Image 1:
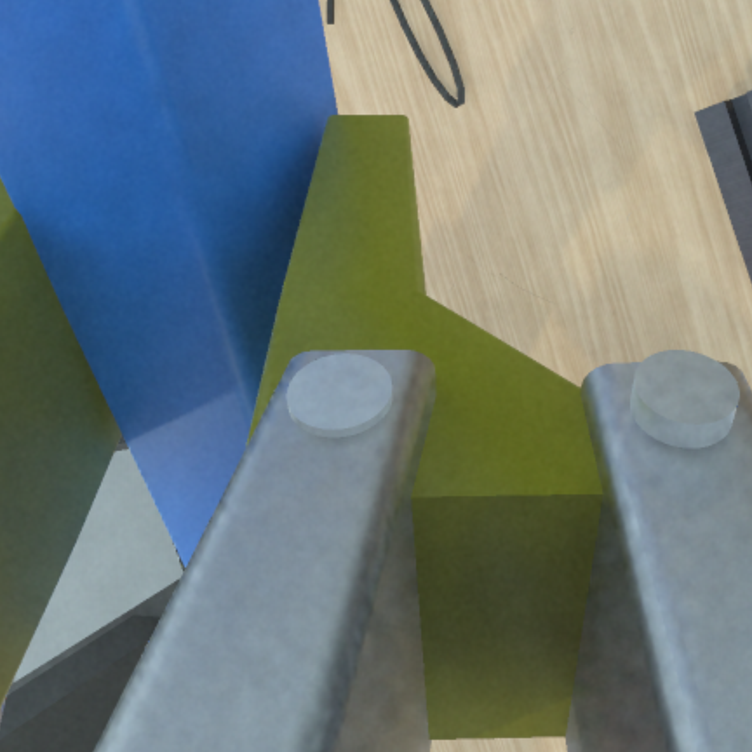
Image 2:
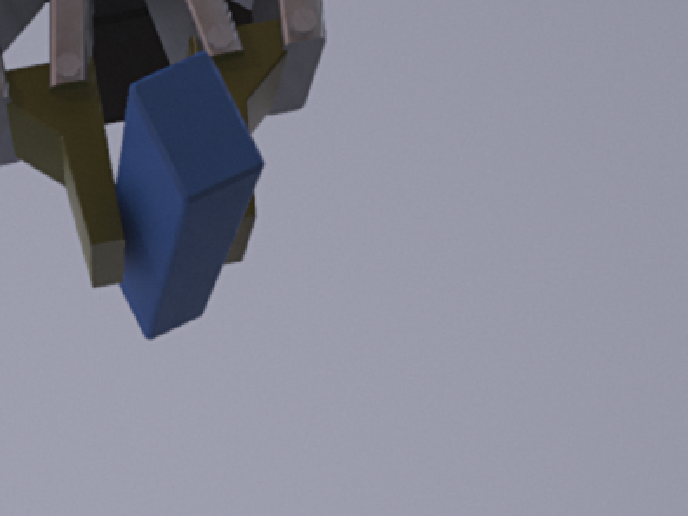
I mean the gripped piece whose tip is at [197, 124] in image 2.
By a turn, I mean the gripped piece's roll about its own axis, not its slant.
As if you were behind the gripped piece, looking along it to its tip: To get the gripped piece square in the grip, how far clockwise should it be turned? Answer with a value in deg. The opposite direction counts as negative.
-16
